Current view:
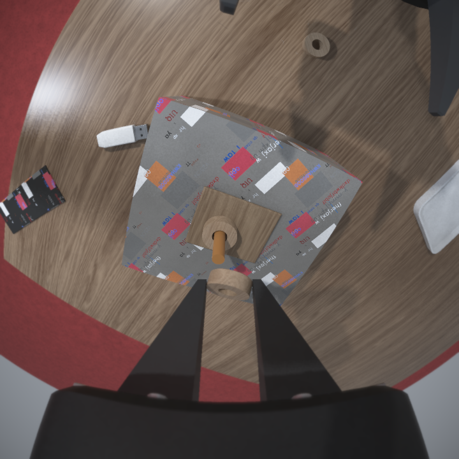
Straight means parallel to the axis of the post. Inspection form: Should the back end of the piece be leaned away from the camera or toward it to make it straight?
The back end should be leaned 27° toward the camera.
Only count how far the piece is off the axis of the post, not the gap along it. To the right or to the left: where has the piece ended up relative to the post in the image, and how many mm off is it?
To the right, 6.8 mm
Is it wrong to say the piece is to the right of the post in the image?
No
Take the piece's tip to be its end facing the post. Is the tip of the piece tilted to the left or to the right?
The tip is tilted to the right.
